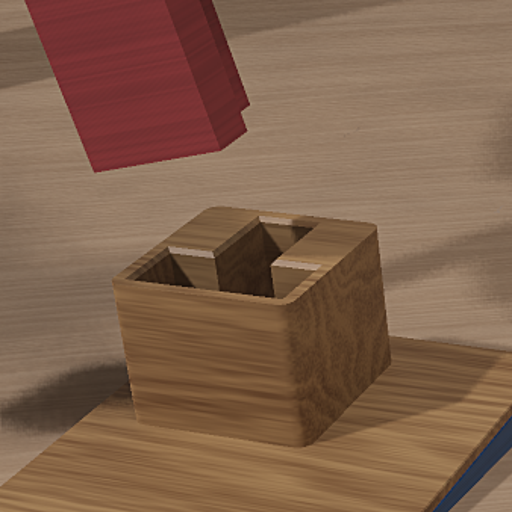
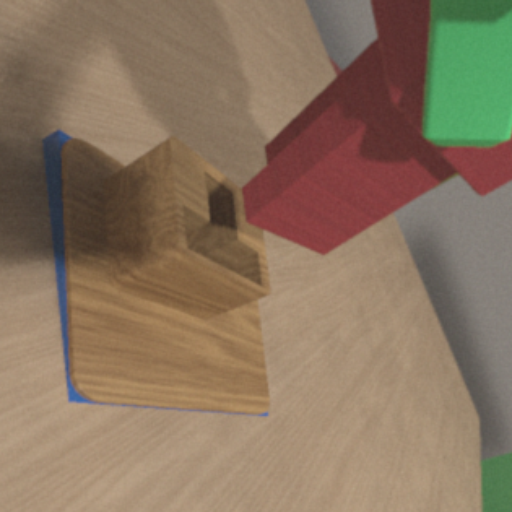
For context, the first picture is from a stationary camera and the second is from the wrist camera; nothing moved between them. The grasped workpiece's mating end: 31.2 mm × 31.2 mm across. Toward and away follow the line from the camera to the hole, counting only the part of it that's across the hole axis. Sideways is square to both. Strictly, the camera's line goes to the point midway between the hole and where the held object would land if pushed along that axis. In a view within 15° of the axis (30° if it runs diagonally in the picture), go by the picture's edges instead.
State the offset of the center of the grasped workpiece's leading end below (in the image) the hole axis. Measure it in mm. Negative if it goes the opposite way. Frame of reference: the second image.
0.2
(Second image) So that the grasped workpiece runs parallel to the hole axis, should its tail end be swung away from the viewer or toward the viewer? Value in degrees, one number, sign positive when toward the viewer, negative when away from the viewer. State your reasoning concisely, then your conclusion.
If it were straight, the grasped workpiece would be seen about 65° from end-on
It's seen about 55° from end-on
Its tail end leans 65 - 55 = 10° toward the viewer, so its leading end points away from the viewer
Final answer: -10
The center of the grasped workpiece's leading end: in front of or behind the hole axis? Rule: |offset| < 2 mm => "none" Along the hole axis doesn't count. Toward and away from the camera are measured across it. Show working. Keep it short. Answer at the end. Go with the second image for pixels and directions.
The second image: leading end at (282, 196), hole at (226, 223)
The first image: leading end at (195, 134), hole at (247, 252)
Let g be the gap along the axis, d the offset away from the second image's camera, and s the offset downward in the second image
s ≈ 0.2 mm
In the second image it looks 20.1 mm out along the axis: 0.84 g + 0.54 d = 20.1
In the first image it looks -7.0 mm across the axis (right is positive): 0.99 d + 0.17 s = -7.0
Solving: g = 28.5 mm, d = -7.1 mm
Final answer: in front
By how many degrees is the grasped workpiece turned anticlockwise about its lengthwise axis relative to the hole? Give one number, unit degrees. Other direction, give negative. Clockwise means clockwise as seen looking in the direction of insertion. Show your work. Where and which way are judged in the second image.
Across its leading end, its midline runs from (239, 173) to (317, 215)
Matched to the hole, that would run from (239, 172) to (317, 216)
So it's rolled about 1° anticlockwise
Final answer: 1
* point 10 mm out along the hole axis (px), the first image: (241, 210)
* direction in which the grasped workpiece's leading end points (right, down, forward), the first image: [0.26, 0.89, 0.38]
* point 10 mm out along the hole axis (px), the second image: (247, 213)
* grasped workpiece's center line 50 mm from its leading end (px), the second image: (408, 93)
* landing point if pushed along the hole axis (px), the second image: (216, 229)
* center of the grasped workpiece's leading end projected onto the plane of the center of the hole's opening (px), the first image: (214, 259)
